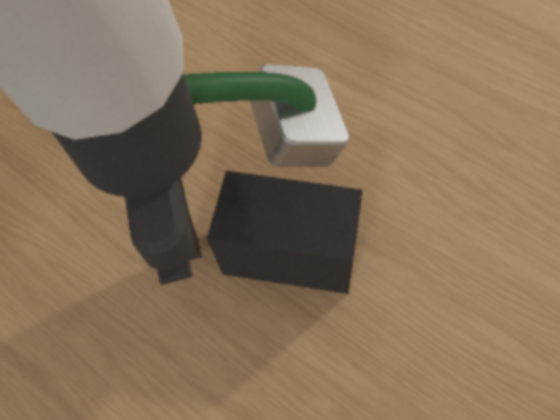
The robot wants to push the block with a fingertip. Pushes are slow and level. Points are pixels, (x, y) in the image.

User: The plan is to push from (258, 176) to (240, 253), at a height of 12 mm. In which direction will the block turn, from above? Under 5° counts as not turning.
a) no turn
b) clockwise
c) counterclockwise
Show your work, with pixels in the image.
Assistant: In the image, it goes mostly down.
The center of mass is at (289, 234). Projected to the push's height, it's at (290, 245).
The push's line passes left of the center of mass.
Pushing down, left of the center of mass, turns it counterclockwise.
Answer: c
